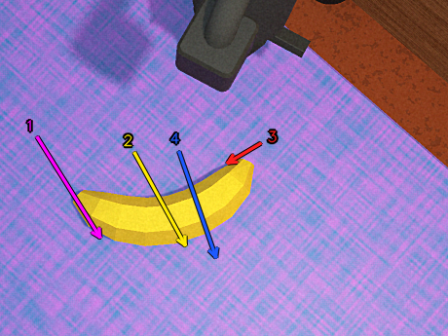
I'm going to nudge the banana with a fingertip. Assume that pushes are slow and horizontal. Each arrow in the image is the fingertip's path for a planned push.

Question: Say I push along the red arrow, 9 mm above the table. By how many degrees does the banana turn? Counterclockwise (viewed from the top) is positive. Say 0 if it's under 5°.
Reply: 0
